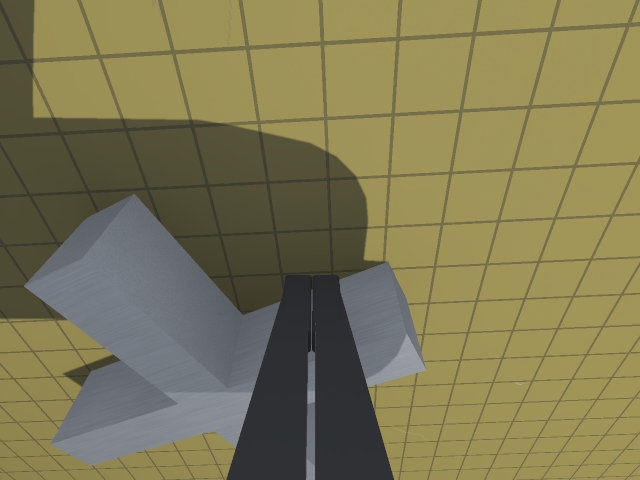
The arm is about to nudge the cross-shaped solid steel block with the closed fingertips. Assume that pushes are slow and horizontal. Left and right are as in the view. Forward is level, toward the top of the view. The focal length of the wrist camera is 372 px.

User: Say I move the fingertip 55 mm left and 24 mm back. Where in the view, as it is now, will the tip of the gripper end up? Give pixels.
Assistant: (150, 337)

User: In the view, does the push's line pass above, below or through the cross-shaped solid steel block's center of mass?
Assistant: Above it

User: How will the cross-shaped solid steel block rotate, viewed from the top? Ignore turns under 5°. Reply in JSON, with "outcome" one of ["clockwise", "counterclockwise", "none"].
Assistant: {"outcome": "counterclockwise"}

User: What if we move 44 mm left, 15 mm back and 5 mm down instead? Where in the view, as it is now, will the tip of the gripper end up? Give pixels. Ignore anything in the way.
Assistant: (182, 308)

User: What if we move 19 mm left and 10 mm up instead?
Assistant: (242, 310)
